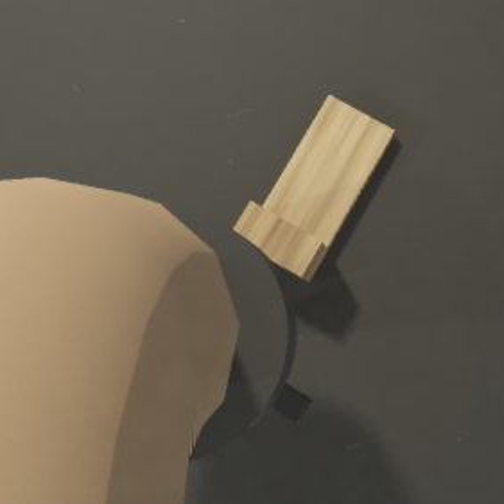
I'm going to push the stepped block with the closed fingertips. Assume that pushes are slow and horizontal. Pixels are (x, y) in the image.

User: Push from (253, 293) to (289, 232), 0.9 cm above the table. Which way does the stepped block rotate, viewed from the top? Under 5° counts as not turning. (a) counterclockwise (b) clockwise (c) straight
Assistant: c

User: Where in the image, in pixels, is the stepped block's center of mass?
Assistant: (303, 209)

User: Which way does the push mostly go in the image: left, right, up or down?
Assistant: up
